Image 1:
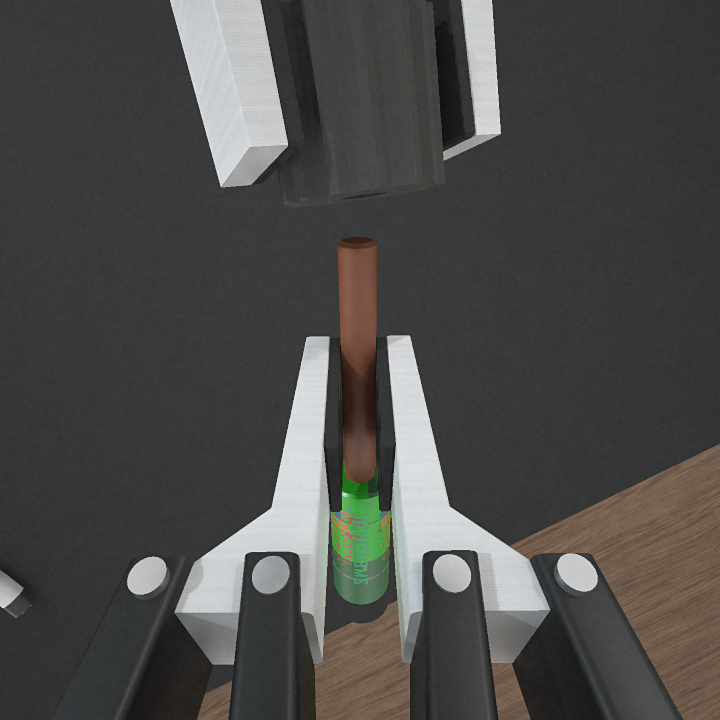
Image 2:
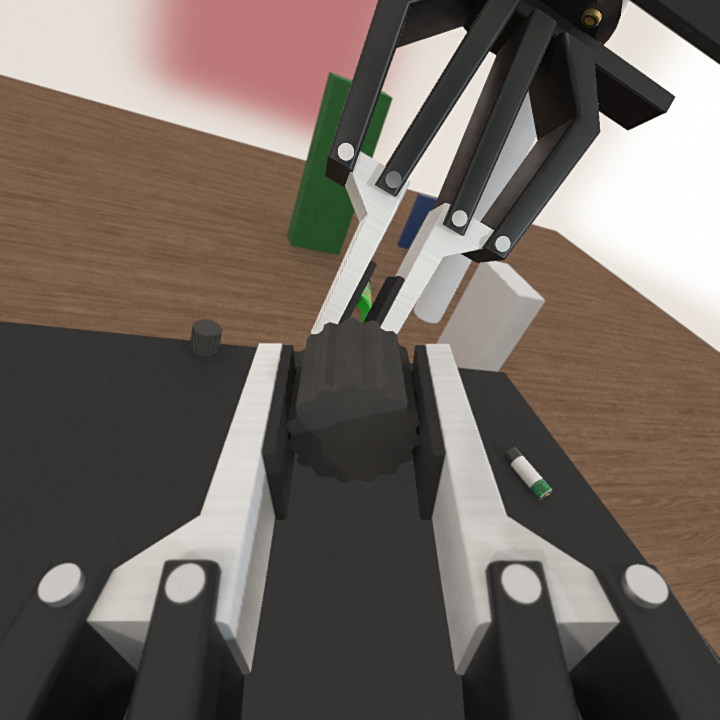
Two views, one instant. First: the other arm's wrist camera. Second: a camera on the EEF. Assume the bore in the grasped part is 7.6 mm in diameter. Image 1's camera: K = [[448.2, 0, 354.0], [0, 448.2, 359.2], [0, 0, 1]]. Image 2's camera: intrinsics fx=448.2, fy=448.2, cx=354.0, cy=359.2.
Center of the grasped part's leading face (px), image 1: (363, 196)
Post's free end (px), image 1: (357, 240)
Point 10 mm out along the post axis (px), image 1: (356, 181)
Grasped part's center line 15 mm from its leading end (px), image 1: (350, 92)
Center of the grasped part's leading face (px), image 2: (353, 366)
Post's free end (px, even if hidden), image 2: (345, 376)
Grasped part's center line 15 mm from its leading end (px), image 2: (353, 408)
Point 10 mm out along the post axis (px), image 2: (343, 394)
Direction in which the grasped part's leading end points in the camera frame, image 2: [0.00, -0.57, 0.82]
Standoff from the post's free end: 0.0085 m
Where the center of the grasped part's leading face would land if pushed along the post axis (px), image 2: (354, 352)
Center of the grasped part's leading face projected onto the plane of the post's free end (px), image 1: (363, 248)

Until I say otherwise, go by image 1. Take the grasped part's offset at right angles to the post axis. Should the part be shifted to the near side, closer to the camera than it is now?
No

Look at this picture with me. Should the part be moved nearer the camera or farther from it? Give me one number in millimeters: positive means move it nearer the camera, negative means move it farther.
-7.1 mm

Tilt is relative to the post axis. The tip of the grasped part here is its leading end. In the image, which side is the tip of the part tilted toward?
Right

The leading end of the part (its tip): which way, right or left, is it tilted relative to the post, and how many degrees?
Right, 7°

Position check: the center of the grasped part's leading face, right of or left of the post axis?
Right

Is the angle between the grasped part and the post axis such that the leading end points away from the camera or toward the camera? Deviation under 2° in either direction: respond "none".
Toward

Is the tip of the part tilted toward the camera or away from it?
toward
